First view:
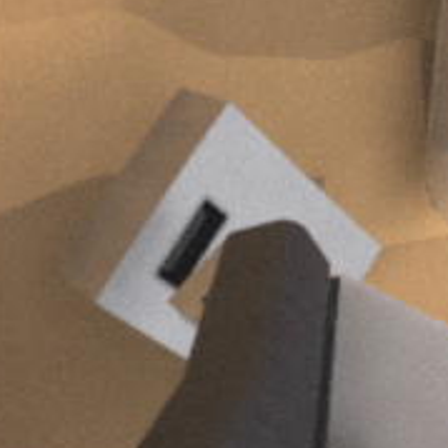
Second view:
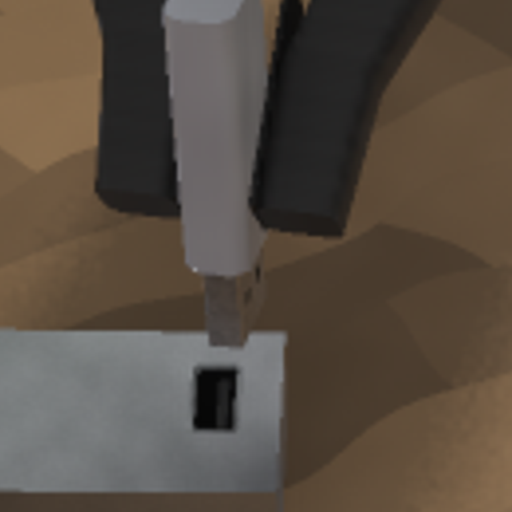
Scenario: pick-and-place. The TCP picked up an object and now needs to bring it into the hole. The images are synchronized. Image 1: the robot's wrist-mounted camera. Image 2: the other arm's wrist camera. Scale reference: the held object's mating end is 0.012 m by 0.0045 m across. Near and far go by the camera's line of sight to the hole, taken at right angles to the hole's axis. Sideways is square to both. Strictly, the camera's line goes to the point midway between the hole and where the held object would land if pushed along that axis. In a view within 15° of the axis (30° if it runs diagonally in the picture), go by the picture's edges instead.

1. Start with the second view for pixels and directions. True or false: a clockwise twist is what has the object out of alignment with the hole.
True
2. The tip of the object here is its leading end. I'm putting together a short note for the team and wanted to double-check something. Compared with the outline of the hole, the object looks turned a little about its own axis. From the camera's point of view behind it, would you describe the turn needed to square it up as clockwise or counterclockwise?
Counterclockwise
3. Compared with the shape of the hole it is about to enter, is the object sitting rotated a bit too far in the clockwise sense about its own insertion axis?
Yes
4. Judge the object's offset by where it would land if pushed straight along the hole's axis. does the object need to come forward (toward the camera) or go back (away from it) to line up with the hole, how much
forward, 2.5 mm
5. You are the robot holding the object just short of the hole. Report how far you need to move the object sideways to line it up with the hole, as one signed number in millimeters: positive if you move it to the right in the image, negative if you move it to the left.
-3.3 mm
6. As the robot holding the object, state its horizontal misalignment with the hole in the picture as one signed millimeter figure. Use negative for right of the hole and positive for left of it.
-3.3 mm
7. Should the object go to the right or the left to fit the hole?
It should go to the left.
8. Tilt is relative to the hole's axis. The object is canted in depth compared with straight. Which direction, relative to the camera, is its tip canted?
Toward the camera
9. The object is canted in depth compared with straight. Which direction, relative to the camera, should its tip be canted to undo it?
Away from the camera
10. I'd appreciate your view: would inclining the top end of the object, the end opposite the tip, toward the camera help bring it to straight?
Yes
